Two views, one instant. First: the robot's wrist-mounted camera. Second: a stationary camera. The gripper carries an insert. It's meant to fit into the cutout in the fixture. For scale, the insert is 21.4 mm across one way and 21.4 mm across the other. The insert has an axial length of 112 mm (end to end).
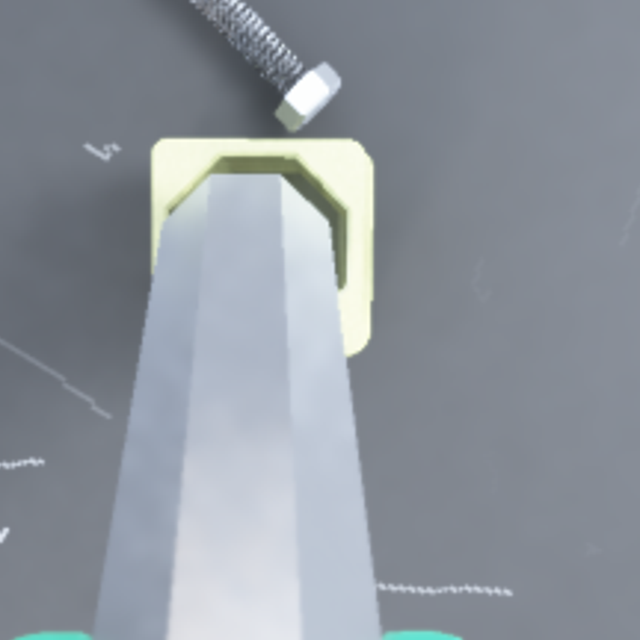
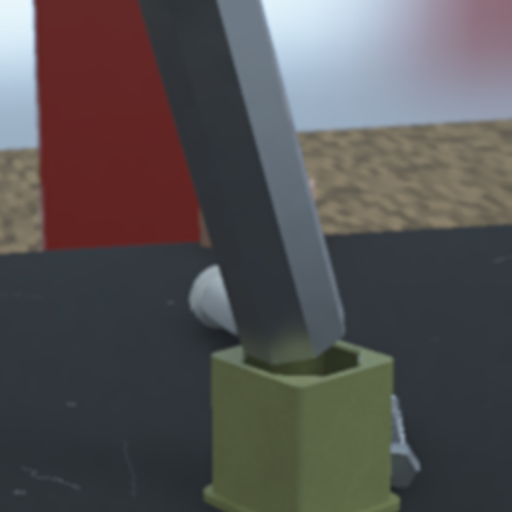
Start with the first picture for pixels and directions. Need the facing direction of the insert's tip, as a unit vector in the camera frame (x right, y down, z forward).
[-0.02, -0.52, 0.85]
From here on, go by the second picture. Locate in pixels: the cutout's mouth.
(301, 357)
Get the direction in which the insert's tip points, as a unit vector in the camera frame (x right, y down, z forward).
[0.35, 0.82, 0.45]
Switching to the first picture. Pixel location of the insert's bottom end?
(245, 255)
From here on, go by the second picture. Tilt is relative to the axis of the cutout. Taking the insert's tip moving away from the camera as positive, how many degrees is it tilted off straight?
17°
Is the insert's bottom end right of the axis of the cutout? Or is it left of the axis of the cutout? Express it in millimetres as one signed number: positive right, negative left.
-1.6
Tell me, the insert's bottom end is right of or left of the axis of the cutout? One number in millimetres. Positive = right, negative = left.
-1.6
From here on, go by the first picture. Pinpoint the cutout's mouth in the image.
(257, 247)
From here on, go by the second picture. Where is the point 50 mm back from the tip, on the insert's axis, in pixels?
(237, 133)
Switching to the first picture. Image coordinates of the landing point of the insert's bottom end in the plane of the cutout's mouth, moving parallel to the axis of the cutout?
(248, 255)
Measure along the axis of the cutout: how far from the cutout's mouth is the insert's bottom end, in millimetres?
5.5 mm
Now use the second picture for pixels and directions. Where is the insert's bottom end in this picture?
(293, 332)
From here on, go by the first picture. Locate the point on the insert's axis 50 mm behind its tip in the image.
(242, 431)
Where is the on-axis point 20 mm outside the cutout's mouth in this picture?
(248, 244)
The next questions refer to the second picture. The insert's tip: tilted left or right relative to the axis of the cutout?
Right
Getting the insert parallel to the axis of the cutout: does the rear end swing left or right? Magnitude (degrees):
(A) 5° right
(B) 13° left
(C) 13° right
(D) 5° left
C
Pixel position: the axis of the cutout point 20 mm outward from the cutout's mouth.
(301, 268)
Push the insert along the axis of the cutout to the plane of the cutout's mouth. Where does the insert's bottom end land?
(293, 356)
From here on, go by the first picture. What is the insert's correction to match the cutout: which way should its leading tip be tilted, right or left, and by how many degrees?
Right, 3 degrees
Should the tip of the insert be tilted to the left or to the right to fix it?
The tip should be tilted to the right.
